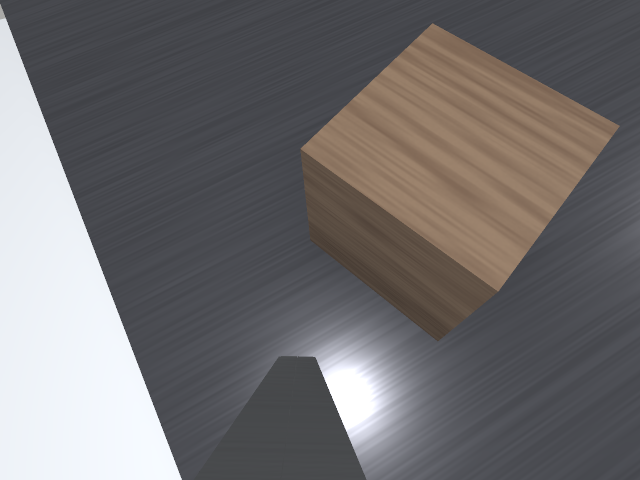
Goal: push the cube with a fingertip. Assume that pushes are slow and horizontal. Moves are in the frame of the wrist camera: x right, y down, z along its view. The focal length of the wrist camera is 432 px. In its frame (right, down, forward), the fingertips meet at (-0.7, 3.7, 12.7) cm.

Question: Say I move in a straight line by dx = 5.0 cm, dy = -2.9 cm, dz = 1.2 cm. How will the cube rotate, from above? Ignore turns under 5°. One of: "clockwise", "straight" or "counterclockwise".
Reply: counterclockwise

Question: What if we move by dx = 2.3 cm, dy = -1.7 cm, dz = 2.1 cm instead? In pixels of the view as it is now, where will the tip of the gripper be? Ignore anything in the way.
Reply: (366, 297)
